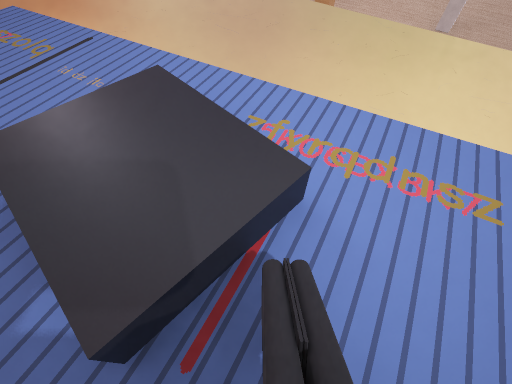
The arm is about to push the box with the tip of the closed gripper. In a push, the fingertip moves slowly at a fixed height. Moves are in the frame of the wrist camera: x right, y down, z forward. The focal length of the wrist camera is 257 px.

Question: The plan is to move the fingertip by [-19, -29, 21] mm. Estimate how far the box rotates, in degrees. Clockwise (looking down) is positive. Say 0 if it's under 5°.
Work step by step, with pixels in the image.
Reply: The push goes from [284, 286] to [235, 199].
In the image, it goes mostly up.
The center of mass is at [145, 171].
The push's line passes right of the center of mass.
Pushing up, right of the center of mass, turns it counterclockwise.
Answer: -10
